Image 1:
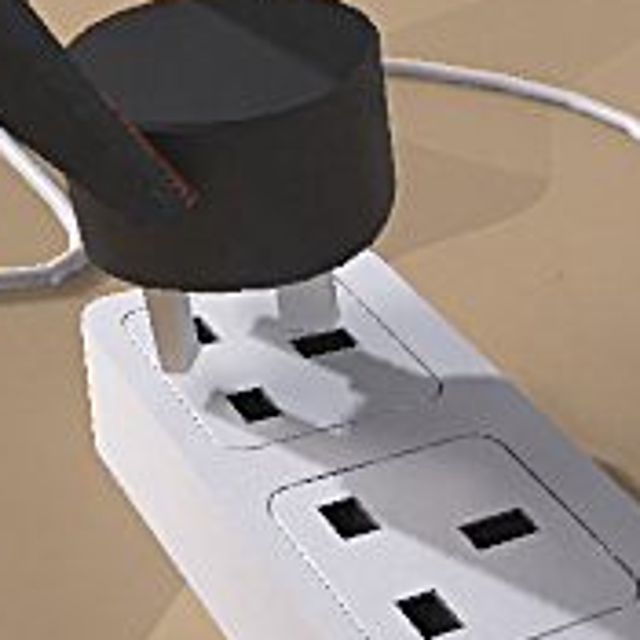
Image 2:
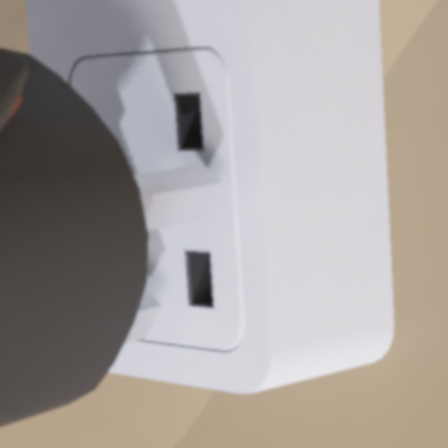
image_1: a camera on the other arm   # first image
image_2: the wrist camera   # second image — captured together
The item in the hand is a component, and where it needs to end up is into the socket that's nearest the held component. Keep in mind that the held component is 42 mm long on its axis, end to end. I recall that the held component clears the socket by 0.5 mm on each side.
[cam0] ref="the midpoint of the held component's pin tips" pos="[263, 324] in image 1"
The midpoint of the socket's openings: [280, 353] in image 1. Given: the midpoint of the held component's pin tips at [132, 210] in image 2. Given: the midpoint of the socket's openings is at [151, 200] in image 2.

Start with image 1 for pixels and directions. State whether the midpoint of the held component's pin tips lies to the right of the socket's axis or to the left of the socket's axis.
left
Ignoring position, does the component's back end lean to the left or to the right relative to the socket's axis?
left
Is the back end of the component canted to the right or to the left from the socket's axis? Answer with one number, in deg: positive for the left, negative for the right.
8
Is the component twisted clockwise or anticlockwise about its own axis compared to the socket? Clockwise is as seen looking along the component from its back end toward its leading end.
clockwise
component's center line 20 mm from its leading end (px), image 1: [240, 204]
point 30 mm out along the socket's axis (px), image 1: [277, 170]
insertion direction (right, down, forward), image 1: [-0.08, 0.76, 0.64]
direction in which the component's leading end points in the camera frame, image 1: [0.05, 0.75, 0.66]
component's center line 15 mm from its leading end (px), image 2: [45, 226]
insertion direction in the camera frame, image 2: [0.60, -0.12, 0.79]
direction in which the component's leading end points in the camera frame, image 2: [0.50, -0.18, 0.85]
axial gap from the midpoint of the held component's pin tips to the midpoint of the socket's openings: 5.0 mm
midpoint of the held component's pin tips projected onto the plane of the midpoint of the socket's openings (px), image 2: [162, 207]
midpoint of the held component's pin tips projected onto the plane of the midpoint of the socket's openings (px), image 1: [263, 353]
